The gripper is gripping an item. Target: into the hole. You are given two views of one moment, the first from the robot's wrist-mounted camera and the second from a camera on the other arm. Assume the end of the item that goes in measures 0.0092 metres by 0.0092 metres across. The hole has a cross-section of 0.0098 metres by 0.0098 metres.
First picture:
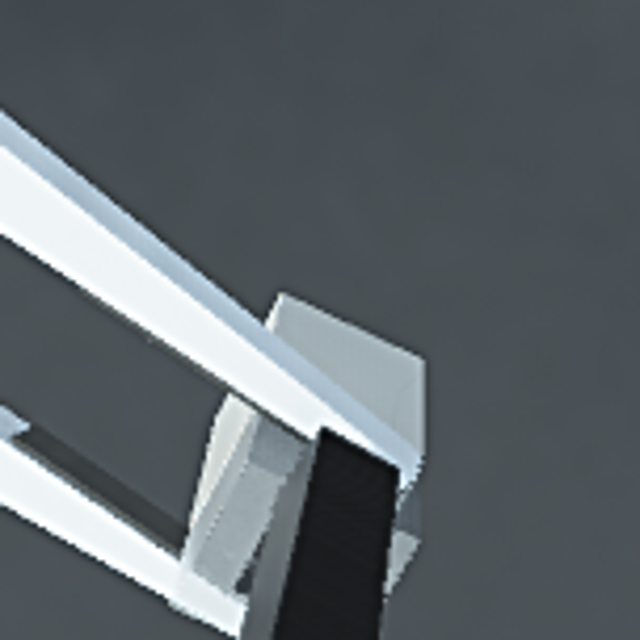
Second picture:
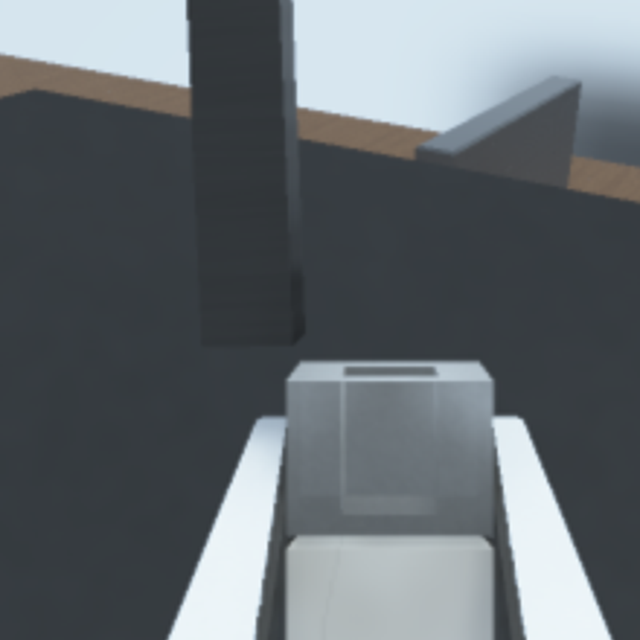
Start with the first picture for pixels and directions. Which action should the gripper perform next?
Tilt the item's back end 2° to the right and 3° away from the viewer, pivoting on its tip. Twist it 4° anticlockwise, as seen from its back end. Shift the item 3.5 mm to the left and 13.5 mm away from the viewer. Then push it straight in.
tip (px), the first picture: [338, 481]
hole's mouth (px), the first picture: [293, 574]
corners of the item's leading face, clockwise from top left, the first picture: [322, 423], [401, 468], [354, 537], [276, 493]
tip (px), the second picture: [255, 340]
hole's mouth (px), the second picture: [389, 371]
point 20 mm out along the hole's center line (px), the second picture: [389, 179]
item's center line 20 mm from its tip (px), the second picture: [247, 146]
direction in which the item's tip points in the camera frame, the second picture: [0.03, 1.00, 0.09]
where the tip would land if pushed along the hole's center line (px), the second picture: [255, 372]
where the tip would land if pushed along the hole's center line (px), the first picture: [340, 466]
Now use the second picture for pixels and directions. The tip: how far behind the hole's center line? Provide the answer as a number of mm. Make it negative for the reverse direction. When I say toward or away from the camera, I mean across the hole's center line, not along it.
-0.6
